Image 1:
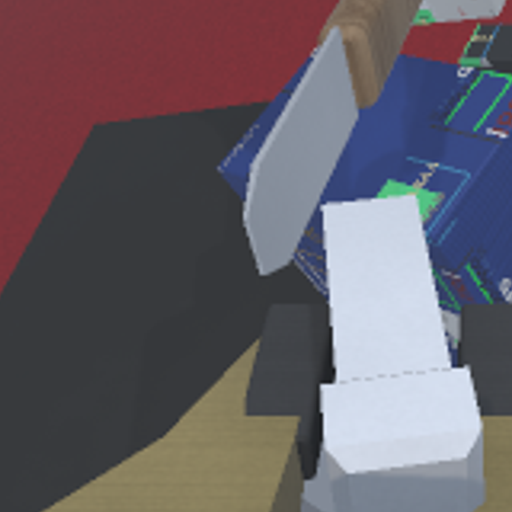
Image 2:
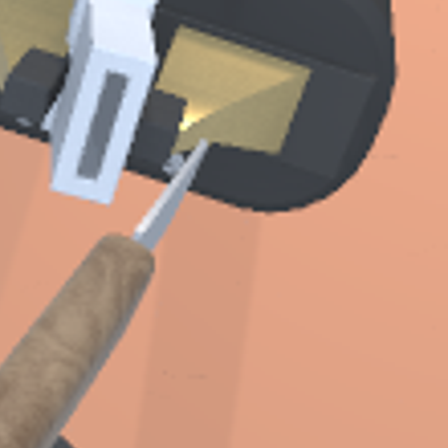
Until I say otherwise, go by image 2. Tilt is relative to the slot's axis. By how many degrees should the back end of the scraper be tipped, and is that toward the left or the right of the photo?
15.6°, toward the right.

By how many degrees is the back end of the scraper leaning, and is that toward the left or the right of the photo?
15.6°, toward the left.

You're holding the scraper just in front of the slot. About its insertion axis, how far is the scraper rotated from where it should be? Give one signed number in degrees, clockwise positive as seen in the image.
+5.9°

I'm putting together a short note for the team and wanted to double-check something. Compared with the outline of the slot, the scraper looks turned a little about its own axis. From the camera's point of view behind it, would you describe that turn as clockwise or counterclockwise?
Clockwise

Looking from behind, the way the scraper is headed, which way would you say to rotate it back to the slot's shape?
Counterclockwise.

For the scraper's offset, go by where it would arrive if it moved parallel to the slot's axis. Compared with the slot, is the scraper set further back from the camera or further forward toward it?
Further back

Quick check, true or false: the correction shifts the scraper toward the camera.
True

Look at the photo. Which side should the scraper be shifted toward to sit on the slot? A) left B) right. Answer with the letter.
A

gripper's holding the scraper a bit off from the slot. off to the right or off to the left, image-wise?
to the right

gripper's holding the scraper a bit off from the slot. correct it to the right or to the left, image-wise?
to the left

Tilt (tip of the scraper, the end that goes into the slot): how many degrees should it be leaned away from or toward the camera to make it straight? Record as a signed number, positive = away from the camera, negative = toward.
-6.9°
